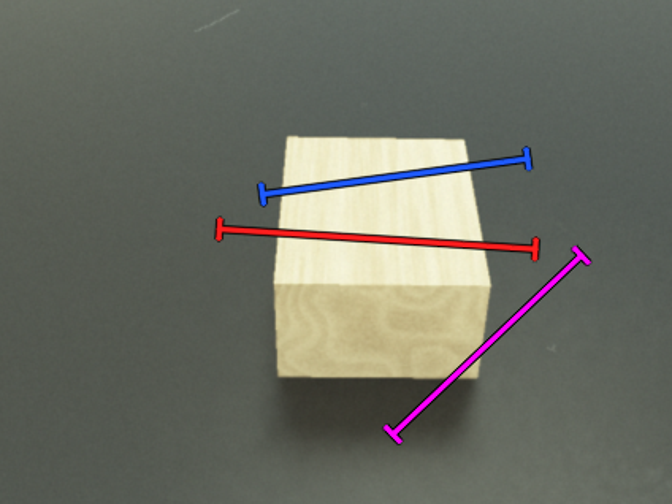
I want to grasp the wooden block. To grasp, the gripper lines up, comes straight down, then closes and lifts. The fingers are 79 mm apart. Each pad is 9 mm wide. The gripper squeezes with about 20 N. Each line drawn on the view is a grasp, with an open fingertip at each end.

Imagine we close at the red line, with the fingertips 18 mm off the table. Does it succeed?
Yes.
